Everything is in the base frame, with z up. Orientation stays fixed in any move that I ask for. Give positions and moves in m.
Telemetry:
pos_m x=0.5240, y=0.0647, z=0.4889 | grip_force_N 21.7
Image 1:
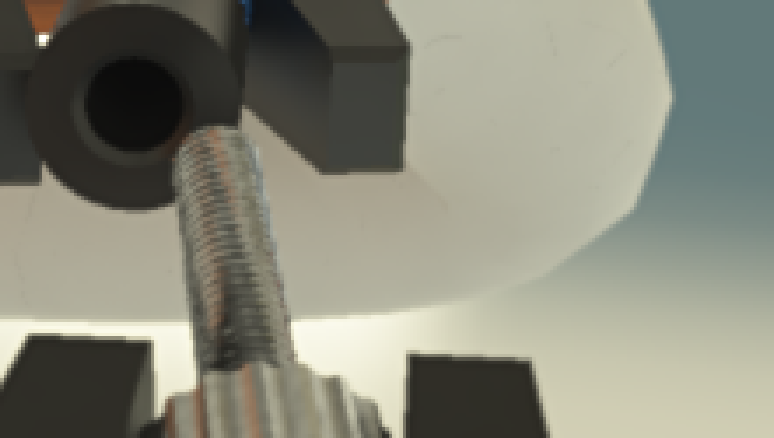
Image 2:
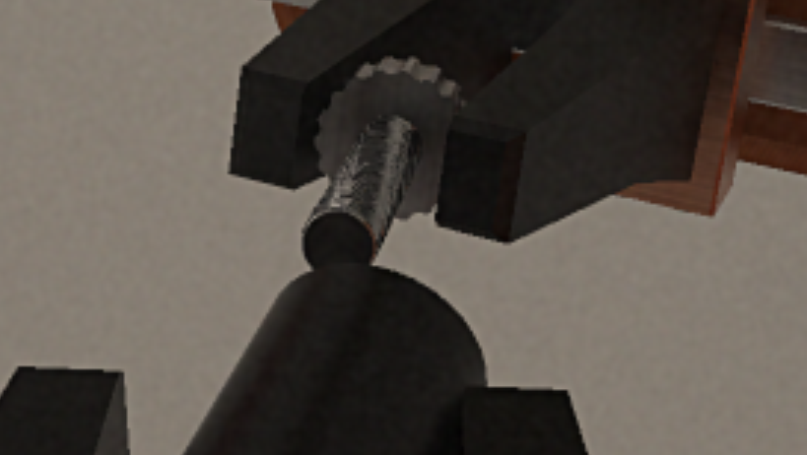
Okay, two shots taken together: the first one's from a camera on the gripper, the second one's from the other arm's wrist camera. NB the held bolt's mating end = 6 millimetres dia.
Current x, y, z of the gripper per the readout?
x=0.5240, y=0.0647, z=0.4889

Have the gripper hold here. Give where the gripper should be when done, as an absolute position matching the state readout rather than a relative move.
x=0.5240, y=0.0647, z=0.4889
